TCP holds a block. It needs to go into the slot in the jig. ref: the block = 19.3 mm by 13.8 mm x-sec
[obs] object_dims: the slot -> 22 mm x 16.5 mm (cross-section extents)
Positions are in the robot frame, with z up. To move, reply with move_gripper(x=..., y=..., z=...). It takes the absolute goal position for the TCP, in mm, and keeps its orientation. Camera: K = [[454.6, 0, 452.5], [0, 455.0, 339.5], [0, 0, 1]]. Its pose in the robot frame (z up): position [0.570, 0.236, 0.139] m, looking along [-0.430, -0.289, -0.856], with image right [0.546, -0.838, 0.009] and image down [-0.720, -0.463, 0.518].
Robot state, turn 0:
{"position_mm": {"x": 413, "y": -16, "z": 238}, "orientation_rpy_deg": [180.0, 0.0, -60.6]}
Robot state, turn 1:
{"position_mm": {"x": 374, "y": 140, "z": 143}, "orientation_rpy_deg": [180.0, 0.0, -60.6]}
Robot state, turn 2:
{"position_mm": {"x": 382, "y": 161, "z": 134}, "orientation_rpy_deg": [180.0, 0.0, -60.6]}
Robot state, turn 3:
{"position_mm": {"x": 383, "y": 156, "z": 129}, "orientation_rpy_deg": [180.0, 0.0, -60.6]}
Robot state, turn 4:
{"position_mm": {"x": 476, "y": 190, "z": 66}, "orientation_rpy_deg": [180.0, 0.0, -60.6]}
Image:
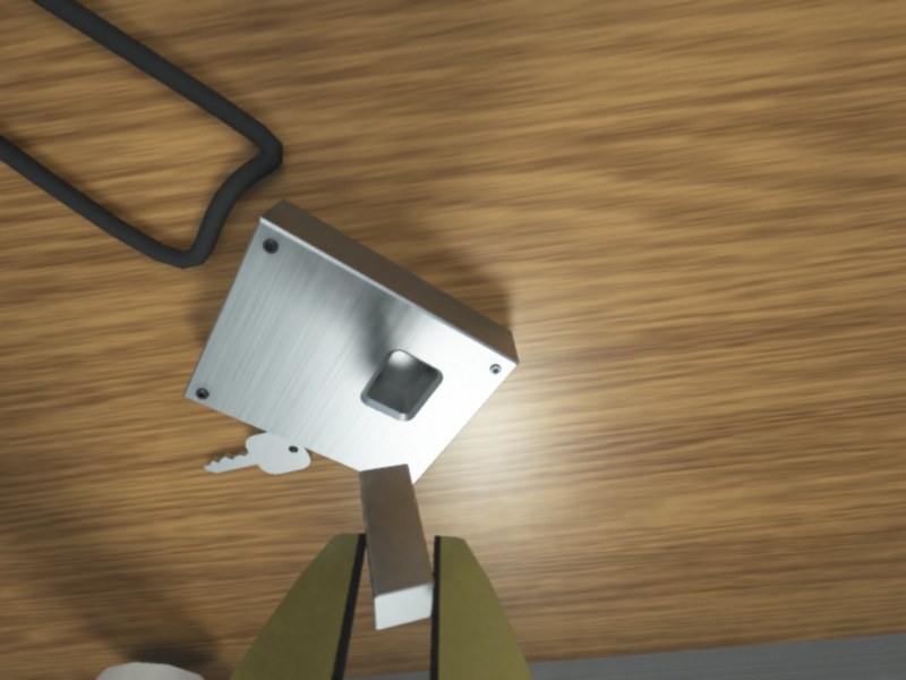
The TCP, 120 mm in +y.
move_gripper(x=476, y=310, z=66)

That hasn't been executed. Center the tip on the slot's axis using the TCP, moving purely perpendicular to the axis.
move_gripper(x=489, y=195, z=66)

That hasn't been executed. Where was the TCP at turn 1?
{"x": 374, "y": 140, "z": 143}

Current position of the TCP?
{"x": 476, "y": 190, "z": 66}
